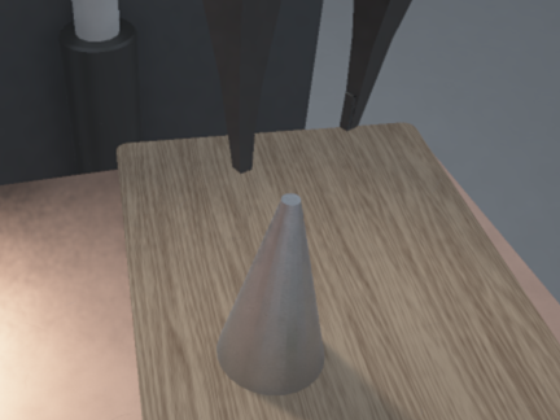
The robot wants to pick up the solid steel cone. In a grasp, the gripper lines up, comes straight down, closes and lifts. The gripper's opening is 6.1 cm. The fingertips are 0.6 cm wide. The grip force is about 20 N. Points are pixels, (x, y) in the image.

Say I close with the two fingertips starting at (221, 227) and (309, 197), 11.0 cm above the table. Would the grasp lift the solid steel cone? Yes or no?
No
